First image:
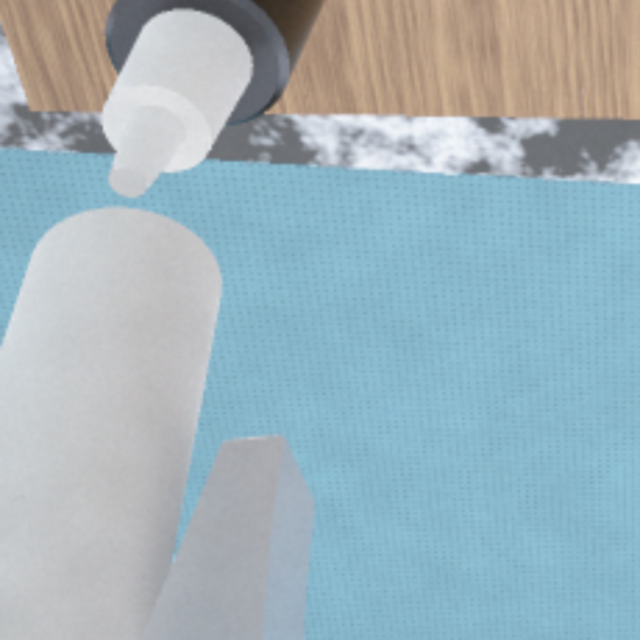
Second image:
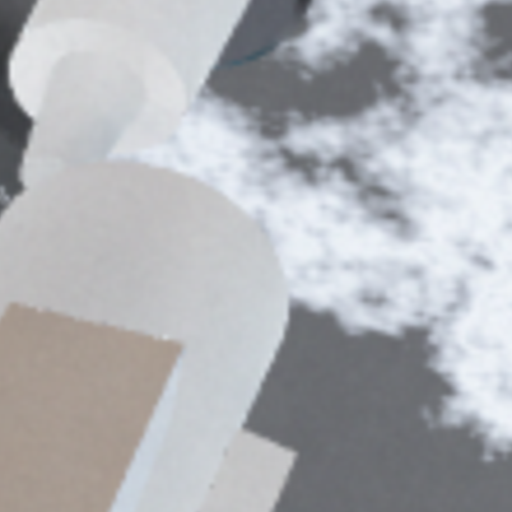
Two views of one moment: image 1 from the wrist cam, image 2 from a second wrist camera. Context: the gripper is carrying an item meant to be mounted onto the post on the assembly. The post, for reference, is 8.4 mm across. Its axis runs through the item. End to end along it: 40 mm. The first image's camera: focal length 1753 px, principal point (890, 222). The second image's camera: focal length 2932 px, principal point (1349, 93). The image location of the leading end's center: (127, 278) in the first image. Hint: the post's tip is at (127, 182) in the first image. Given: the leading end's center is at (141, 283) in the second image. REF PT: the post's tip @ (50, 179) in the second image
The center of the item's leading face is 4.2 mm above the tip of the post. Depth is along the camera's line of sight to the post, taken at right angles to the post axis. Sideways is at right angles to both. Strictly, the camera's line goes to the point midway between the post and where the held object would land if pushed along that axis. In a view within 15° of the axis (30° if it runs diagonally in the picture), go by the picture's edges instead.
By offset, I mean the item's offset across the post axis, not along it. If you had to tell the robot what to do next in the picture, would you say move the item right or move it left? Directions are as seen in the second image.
I'd say move it left.
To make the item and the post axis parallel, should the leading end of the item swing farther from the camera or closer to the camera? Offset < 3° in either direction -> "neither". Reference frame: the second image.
closer
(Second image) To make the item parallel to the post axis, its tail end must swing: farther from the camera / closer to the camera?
farther
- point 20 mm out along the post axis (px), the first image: (19, 382)
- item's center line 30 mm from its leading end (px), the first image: (43, 605)
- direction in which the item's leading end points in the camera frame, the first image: [-0.19, -0.58, 0.79]
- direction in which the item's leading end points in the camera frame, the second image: [-0.07, -0.47, 0.88]
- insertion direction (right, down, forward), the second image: [-0.02, -0.61, 0.79]
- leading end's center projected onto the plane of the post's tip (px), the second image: (170, 219)
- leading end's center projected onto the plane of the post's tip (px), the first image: (146, 240)
